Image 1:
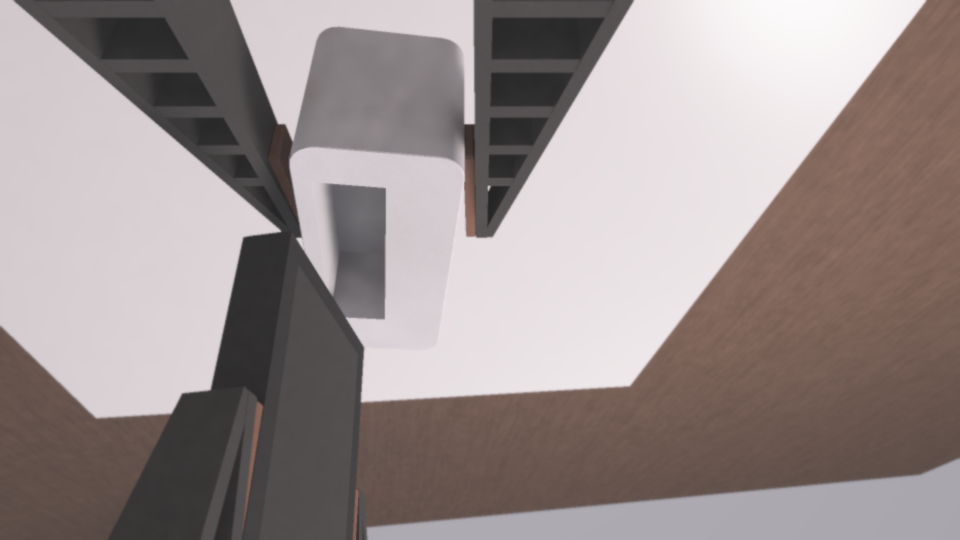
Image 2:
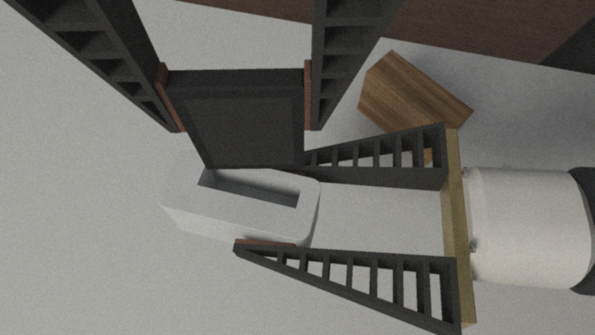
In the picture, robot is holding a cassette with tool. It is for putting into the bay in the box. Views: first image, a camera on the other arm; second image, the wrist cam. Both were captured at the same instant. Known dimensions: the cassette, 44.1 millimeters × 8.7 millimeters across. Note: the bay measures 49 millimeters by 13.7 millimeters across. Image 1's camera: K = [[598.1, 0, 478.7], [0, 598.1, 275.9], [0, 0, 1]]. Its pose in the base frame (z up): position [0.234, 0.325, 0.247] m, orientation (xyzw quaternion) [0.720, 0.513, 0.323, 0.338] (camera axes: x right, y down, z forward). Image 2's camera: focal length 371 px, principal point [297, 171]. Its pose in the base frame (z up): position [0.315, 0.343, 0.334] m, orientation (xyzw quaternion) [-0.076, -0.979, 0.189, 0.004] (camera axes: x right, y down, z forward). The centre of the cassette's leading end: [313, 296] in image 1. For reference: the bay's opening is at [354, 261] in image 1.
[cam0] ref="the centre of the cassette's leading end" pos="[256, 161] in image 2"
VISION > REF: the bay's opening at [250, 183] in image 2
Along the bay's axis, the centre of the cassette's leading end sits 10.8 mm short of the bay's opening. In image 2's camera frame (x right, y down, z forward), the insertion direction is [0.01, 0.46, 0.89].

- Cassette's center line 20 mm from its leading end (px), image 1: [302, 387]
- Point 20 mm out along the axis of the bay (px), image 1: [343, 342]
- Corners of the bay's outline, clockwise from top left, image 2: [207, 160], [303, 182], [296, 208], [196, 185]
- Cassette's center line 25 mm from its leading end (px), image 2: [248, 132]
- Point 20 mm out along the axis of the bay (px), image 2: [244, 163]
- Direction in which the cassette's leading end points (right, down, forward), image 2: [0.02, 0.43, 0.90]
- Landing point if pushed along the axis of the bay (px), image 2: [258, 172]
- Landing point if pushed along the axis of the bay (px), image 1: [320, 253]
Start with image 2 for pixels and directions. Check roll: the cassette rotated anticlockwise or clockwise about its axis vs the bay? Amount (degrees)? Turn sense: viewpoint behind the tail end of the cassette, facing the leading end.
14.9° anticlockwise
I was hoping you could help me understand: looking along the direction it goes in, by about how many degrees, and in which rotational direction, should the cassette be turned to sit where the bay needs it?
14.9° clockwise
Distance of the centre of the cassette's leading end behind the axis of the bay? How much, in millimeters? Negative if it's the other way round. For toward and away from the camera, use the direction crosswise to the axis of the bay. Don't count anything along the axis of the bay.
5.0
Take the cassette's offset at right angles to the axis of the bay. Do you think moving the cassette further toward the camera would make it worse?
No
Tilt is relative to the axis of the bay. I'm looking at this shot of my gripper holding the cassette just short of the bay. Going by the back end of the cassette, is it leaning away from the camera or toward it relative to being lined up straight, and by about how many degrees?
Toward the camera, 2.0°
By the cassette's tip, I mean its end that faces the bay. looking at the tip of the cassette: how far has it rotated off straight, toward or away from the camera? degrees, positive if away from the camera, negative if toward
+2.0°
